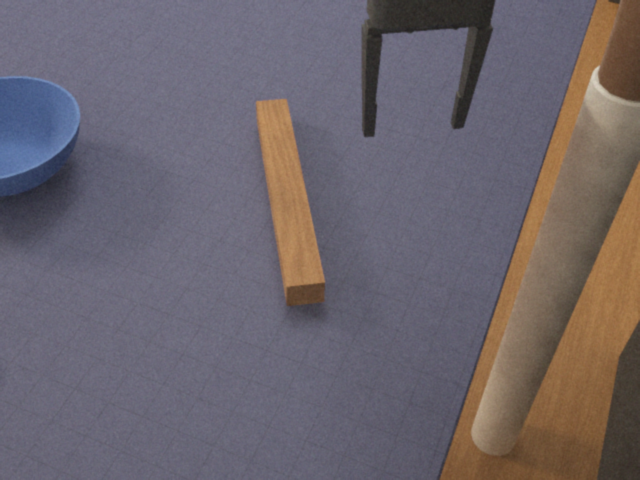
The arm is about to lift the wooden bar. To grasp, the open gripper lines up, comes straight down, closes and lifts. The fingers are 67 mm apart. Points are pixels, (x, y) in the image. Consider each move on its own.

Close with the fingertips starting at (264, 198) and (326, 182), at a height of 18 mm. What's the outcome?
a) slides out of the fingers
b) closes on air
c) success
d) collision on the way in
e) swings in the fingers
c

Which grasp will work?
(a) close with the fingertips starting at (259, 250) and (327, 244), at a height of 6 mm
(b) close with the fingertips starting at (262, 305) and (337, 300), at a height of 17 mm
(a)

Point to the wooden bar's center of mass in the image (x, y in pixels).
(286, 191)

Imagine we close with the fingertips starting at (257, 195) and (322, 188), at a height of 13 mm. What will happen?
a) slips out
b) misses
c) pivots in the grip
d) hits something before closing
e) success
e

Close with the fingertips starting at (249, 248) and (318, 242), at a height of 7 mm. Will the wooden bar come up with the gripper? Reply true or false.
true

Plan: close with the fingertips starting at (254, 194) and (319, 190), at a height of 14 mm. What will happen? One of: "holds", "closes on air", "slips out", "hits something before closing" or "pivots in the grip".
holds

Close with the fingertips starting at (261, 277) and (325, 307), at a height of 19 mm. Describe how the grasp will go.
A finger catches its edge, and pushes it aside.

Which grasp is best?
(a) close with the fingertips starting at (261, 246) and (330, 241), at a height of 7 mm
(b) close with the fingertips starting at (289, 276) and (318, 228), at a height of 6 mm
(a)
